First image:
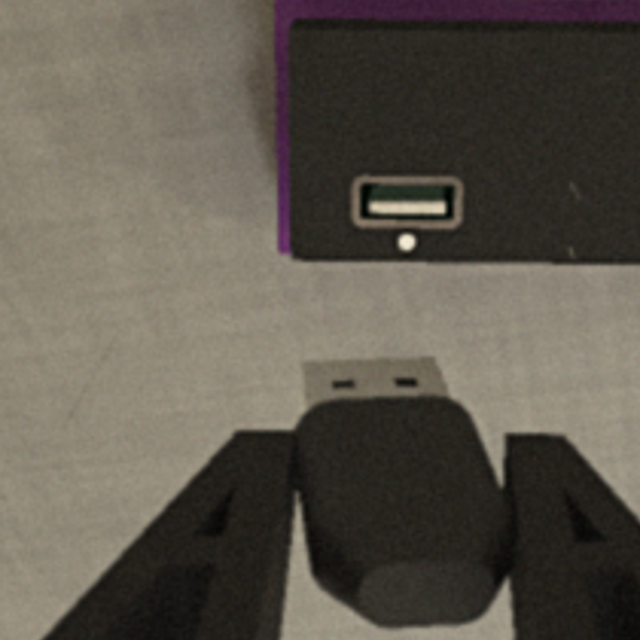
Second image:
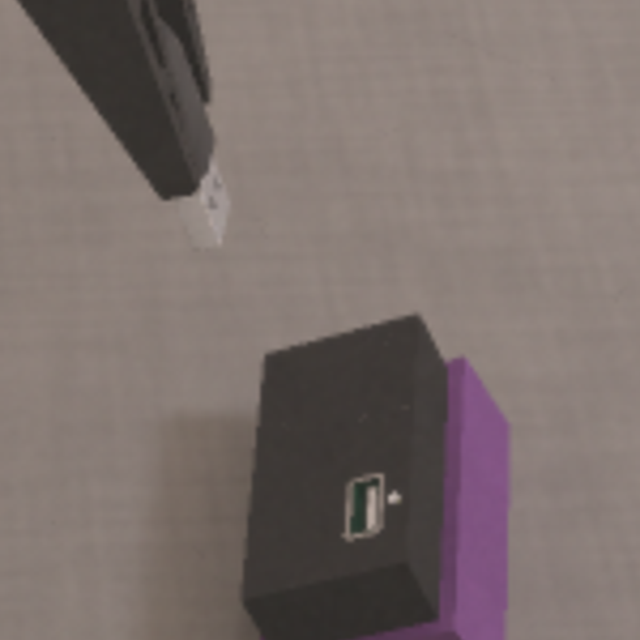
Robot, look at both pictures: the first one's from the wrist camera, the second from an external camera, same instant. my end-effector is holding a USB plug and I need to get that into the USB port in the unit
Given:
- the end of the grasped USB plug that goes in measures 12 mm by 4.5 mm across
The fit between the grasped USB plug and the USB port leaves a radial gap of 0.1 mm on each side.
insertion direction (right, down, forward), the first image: [0.02, -0.36, 0.93]
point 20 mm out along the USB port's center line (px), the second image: (319, 425)
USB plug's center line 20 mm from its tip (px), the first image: (396, 484)
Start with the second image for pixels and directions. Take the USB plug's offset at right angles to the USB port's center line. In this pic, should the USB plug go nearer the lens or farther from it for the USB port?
Farther
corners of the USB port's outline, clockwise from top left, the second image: (353, 483), (379, 477), (376, 529), (349, 535)
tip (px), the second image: (212, 227)
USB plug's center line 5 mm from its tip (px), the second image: (202, 200)
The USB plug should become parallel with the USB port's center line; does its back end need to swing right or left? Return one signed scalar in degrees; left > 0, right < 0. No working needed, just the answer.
+7
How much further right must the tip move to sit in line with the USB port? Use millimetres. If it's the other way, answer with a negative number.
0
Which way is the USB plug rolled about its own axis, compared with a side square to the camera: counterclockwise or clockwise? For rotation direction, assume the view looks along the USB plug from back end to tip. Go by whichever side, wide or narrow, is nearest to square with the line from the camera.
clockwise
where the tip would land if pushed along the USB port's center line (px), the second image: (373, 518)
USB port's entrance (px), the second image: (364, 506)
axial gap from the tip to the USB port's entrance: 68 mm
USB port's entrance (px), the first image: (407, 202)
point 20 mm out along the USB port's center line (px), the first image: (407, 237)
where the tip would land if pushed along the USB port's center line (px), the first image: (380, 215)
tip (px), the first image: (367, 381)
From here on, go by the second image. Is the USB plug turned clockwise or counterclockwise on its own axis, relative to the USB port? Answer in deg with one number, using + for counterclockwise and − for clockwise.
0
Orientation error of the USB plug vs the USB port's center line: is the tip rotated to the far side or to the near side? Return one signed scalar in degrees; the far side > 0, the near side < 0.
-5
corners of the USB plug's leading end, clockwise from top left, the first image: (298, 360), (435, 355), (434, 402), (299, 407)
